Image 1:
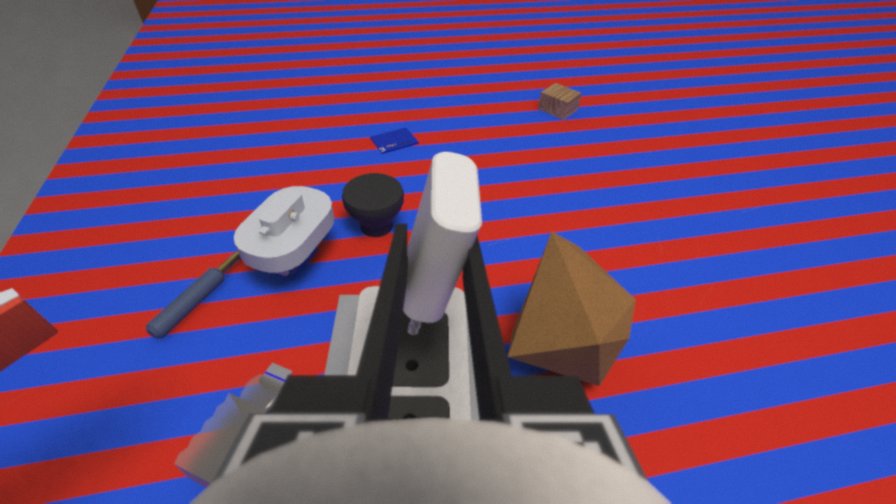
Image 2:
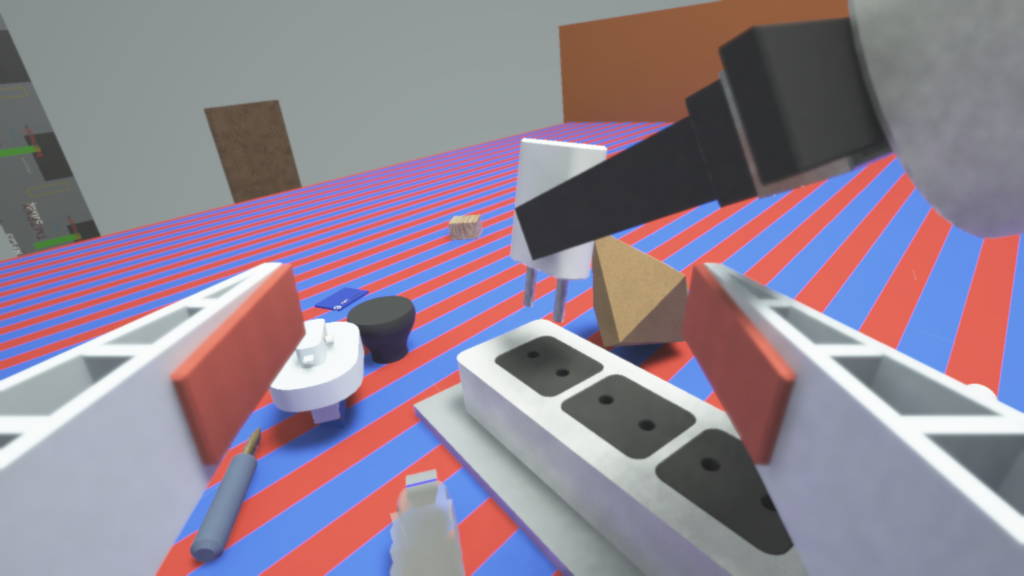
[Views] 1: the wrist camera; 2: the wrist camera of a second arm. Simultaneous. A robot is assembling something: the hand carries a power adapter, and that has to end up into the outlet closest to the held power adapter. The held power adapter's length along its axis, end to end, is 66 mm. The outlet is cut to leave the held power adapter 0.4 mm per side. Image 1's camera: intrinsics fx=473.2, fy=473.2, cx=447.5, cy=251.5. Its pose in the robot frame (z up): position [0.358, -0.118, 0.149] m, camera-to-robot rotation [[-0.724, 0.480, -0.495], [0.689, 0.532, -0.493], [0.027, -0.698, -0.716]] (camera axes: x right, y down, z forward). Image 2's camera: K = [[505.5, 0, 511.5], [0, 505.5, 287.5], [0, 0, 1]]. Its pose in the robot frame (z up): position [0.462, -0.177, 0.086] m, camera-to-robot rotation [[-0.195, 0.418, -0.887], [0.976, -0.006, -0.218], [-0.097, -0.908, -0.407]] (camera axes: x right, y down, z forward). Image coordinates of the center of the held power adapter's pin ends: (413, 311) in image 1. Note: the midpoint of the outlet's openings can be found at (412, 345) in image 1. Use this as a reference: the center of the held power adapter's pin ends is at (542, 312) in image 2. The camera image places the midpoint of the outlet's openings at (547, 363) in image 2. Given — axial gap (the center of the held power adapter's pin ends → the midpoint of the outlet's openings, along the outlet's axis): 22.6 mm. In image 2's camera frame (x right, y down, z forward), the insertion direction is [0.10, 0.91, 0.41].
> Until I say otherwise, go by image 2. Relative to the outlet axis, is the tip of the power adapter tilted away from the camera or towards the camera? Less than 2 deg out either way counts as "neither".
towards

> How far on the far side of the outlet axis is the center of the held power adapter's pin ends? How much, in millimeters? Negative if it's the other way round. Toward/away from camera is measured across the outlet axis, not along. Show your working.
Image 2: tip at (542, 312), outlet at (547, 363)
Image 1: tip at (413, 311), outlet at (412, 345)
Let g be the gap along the axis, d the offset away from image 2's camera, and s the offset to the right in image 2
s ≈ -0.4 mm
In image 2 it looks 20.0 mm out along the axis: 0.84 g + 0.54 d = 20.0
In image 1 it looks 1.0 mm across the axis (right is positive): 0.66 d + 0.75 s = 1.0
Solving: g = 22.5 mm, d = 2.0 mm
Final answer: 2.0

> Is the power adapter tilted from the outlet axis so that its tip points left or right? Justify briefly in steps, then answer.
Tip at (542, 312)
50 mm back along its center line: (557, 187)
If it were straight, that would be at (532, 190)
The difference has a component of 25.4 px right
At about 2.73 px/mm, that's 25.4 / 2.73 = 9.3 mm
Its back end leans asin(9.3 / 50) = 11° that way, so its tip points left
Final answer: left
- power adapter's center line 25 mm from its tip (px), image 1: (427, 271)
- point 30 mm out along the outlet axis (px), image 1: (410, 303)
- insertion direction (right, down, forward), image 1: [-0.03, 0.70, 0.72]
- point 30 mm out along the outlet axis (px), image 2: (542, 298)
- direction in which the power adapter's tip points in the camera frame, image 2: [-0.09, 0.95, 0.29]
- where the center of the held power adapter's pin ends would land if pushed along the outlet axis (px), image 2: (546, 360)
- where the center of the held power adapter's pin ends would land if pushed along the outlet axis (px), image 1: (414, 342)
